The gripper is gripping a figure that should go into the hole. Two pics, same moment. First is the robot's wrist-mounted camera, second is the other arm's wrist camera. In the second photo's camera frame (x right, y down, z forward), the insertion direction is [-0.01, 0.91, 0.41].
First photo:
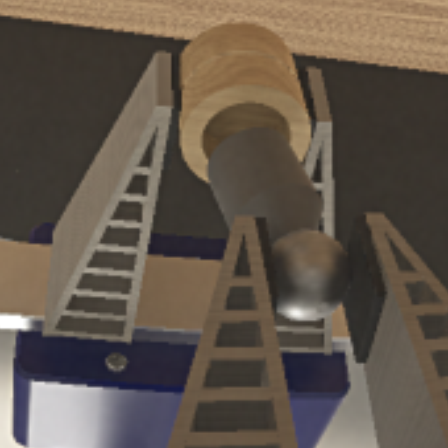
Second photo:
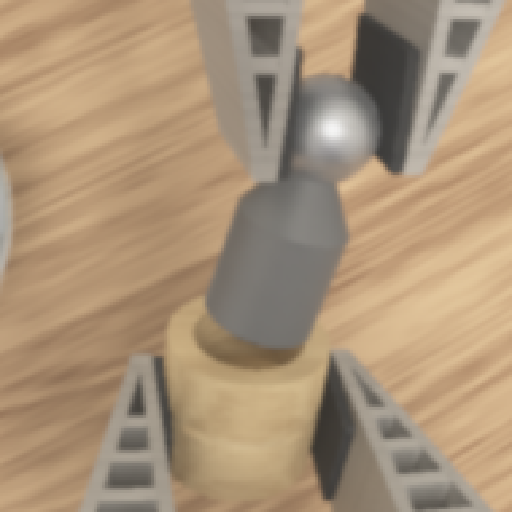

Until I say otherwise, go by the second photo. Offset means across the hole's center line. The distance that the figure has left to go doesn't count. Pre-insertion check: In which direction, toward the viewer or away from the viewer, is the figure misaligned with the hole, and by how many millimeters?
Toward the viewer, 1.6 mm

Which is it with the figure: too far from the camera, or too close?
Too close to the camera, 1.6 mm.

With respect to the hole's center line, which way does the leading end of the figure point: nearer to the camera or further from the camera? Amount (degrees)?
5 deg nearer

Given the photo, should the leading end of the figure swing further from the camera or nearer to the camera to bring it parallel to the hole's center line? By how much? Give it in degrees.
5 deg further

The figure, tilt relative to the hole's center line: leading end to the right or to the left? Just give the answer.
left

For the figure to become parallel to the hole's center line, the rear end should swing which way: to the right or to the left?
left
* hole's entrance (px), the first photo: (246, 139)
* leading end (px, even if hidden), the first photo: (248, 161)
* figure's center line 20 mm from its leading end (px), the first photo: (284, 233)
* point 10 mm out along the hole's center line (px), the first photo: (251, 173)
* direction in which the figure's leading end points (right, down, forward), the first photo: [-0.23, -0.50, 0.83]
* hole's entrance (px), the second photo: (249, 335)
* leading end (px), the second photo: (257, 317)
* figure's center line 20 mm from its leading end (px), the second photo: (301, 196)
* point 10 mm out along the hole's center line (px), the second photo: (257, 279)
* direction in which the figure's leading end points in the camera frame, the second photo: [-0.22, 0.90, 0.38]
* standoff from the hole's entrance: 4.4 mm
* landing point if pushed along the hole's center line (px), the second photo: (253, 342)
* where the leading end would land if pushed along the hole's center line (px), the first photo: (246, 147)
